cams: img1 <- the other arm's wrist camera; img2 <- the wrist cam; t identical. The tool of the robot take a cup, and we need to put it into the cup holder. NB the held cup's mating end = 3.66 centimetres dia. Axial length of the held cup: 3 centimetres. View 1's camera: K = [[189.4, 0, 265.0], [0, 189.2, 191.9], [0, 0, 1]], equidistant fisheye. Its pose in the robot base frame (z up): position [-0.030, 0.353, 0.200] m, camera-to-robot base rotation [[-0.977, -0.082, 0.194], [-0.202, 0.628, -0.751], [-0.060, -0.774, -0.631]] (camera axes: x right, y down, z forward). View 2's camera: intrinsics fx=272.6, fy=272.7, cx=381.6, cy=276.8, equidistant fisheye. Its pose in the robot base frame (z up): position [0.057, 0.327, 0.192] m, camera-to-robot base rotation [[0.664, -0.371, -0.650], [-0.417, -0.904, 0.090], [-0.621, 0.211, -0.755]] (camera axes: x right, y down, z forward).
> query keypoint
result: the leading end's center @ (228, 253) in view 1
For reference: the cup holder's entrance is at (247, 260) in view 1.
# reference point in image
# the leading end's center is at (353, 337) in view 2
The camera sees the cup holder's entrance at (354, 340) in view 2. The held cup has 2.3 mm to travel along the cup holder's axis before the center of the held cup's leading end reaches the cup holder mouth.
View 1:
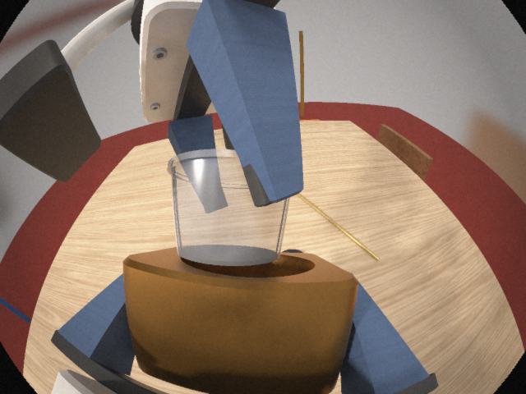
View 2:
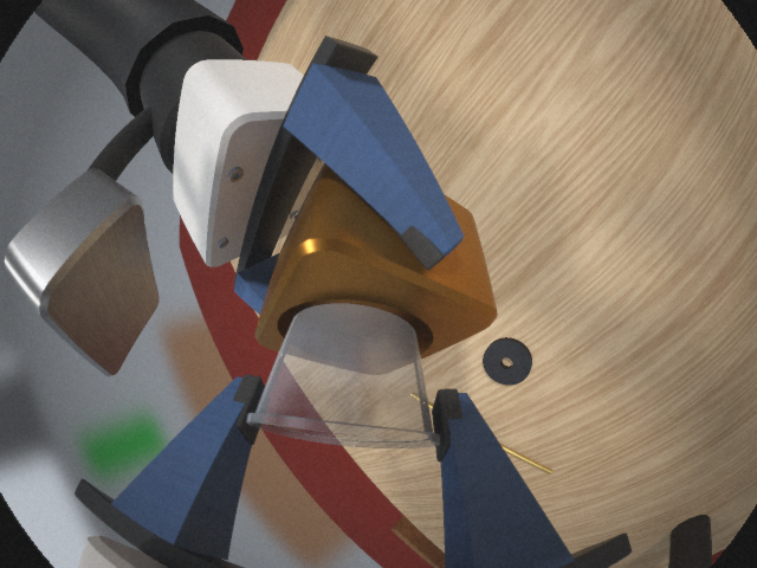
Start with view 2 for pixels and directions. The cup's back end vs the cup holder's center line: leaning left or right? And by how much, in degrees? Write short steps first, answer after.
Leading end at (353, 337)
20 mm back along its center line: (346, 405)
If it were straight, that would be at (347, 405)
The difference has a component of 1.5 px left
At about 3.83 px/mm, that's 1.5 / 3.83 = 0.4 mm
Its back end leans asin(0.4 / 20) = 1° that way, so its leading end points right
Final answer: Left, 1°

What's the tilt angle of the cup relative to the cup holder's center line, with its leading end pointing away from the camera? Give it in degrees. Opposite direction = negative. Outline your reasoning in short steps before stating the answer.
If it were straight, the cup would be seen about 67° from end-on
It's seen about 65° from end-on
Its back end leans 67 - 65 = 2° toward the camera, so its leading end points away from the camera
Final answer: 2

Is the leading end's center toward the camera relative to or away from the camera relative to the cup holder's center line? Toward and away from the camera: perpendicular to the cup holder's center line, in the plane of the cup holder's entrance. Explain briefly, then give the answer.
View 2: leading end at (353, 337), cup holder at (354, 340)
View 1: leading end at (228, 253), cup holder at (247, 260)
Let g be the gap along the axis, d the offset away from view 2's camera, and s the offset to the right in view 2
s ≈ -0.4 mm
In view 2 it looks -0.8 mm out along the axis: 0.92 g + 0.39 d = -0.8
In view 1 it looks -7.0 mm across the axis (right is positive): 0.94 d - 0.34 s = -7.0
Solving: g = 2.3 mm, d = -7.6 mm
Final answer: Toward
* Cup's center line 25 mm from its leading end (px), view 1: (231, 185)
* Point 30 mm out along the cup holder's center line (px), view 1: (252, 182)
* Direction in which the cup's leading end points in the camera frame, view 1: [-0.03, 0.99, -0.15]
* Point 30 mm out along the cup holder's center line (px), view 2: (346, 435)
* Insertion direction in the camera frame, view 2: [0.04, -0.80, 0.59]
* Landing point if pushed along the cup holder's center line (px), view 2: (354, 330)
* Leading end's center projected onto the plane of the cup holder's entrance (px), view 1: (228, 260)

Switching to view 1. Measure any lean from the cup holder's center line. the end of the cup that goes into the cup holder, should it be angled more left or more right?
left

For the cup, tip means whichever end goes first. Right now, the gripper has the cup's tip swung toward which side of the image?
Right

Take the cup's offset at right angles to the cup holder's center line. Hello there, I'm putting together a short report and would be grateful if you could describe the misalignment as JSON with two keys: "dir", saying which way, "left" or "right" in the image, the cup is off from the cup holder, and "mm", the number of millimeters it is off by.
{"dir": "left", "mm": 7.1}

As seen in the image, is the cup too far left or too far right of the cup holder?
Too far left
